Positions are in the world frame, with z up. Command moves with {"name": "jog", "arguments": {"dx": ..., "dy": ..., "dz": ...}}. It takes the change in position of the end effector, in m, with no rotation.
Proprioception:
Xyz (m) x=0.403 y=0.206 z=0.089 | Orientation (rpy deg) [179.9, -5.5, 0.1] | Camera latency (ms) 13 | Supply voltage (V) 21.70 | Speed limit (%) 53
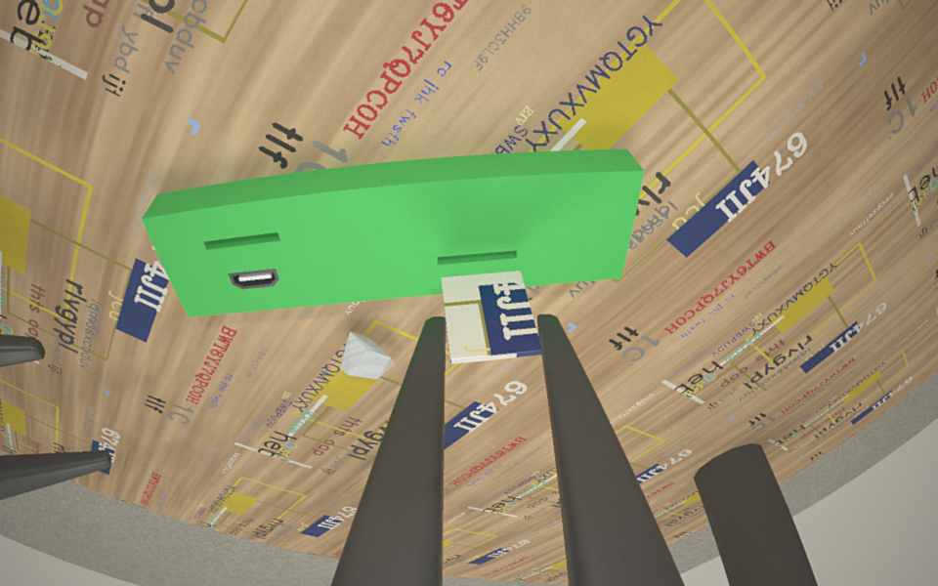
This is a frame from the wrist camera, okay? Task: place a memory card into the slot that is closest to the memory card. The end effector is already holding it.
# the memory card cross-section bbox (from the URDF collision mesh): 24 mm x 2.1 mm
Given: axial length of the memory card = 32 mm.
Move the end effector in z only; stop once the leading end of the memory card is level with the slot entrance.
{"name": "jog", "arguments": {"dx": 0.000, "dy": 0.000, "dz": -0.009}}
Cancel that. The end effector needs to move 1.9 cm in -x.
{"name": "jog", "arguments": {"dx": -0.019, "dy": 0.000, "dz": 0.000}}
